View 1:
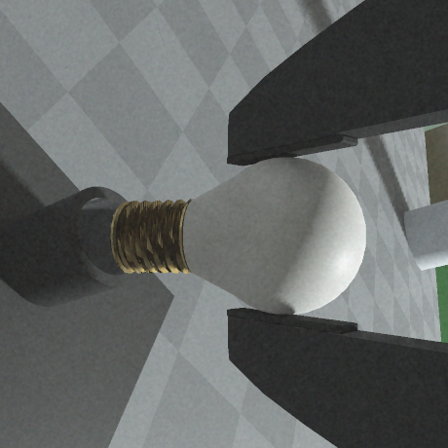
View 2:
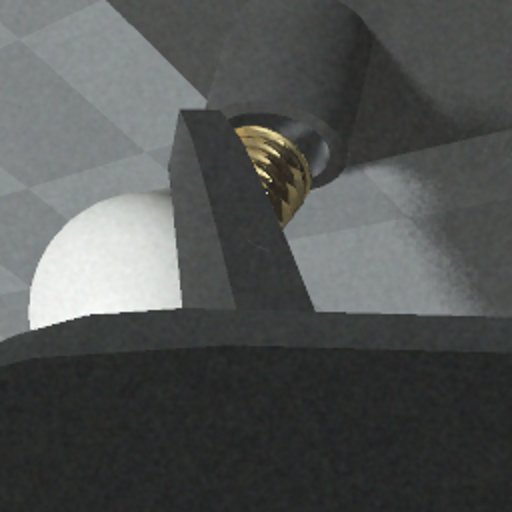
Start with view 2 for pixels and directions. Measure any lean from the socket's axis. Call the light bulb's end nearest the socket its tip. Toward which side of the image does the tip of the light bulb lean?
Right
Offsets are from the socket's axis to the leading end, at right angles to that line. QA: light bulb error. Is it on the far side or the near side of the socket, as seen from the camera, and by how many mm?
Near side, 1.2 mm
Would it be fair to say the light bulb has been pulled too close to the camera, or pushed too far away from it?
pulled
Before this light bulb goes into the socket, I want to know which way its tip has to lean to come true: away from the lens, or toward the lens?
Toward the lens
